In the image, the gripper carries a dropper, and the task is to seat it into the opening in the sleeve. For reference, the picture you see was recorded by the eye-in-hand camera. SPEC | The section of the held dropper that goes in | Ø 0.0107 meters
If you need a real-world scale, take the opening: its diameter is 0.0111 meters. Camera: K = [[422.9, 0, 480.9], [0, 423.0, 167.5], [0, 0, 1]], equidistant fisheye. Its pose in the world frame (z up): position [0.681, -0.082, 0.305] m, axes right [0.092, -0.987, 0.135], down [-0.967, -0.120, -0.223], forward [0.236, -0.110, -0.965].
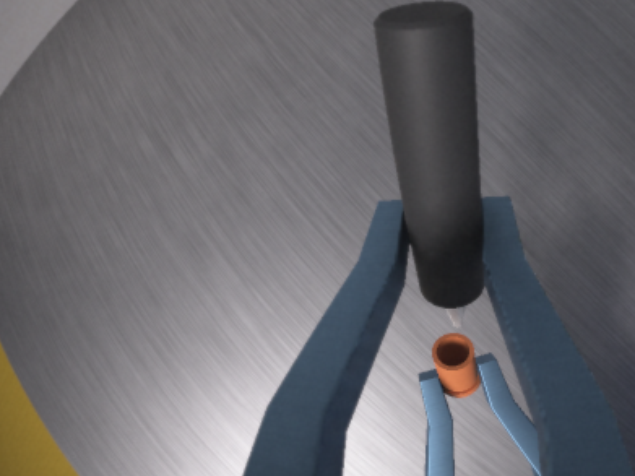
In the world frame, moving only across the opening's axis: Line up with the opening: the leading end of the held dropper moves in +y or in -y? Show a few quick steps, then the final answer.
Move right ≈ -3.3 mm, along [0.28, -0.96, 0.04]
Move away from the camera ≈ -3.5 mm, along [0.77, 0.20, -0.61]
y: -3.3 × -0.96 + -3.5 × 0.2 = 2.5 mm
So: +y
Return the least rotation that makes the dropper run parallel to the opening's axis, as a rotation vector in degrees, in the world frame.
[0, -6, 1]
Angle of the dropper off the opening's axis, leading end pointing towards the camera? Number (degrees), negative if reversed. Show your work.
If it were straight, the dropper would be seen about 29° from end-on
It's seen about 34° from end-on
Its tail end leans 34 - 29 = 5° away from the camera, so its leading end points towards the camera
So: 5
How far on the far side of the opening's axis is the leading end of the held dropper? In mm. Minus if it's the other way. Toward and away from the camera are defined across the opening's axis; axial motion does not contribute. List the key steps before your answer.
Leading end at [457, 325], opening at [452, 351]
Gap along the axis ≈ 11.3 mm
Pushed straight in, it lands at [460, 340]
Its miss has a component of 9.2 px away from the camera
Scale that way ≈ 2.62 px/mm
Offset = 9.2 / 2.62 = 3.5 mm
So: 3.5
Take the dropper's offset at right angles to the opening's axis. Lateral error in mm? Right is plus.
3.3 mm
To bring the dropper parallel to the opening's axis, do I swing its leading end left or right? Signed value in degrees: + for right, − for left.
1
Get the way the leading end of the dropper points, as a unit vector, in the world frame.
[-0.66, -0.20, -0.73]
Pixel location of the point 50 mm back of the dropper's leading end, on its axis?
[442, 203]
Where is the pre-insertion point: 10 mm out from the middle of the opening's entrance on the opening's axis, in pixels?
[449, 338]
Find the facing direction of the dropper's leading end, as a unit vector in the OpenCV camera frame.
[0.03, 0.82, 0.57]
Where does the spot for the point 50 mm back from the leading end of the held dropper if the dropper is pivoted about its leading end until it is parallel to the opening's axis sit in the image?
[439, 218]
